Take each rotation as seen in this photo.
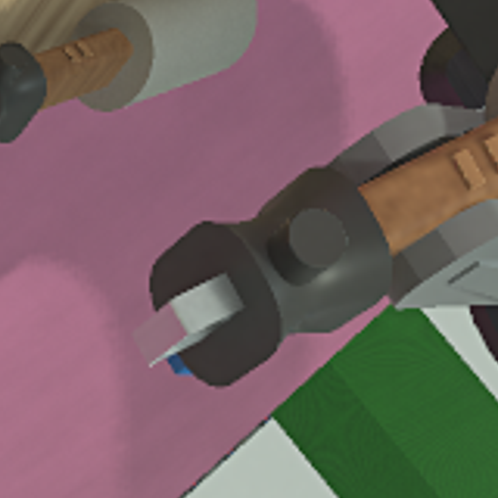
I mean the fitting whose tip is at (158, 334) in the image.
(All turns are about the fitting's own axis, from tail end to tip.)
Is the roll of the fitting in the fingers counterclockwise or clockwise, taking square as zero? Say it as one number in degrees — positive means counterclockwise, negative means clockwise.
-5
